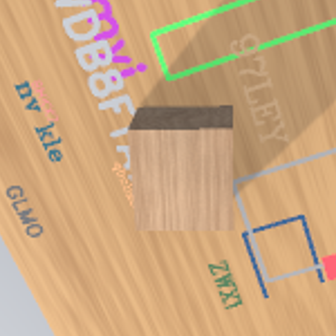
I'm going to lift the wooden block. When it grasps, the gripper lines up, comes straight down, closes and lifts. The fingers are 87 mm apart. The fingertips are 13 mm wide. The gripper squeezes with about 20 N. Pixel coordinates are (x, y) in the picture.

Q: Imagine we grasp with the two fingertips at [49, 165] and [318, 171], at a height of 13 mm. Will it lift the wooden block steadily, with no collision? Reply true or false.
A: true
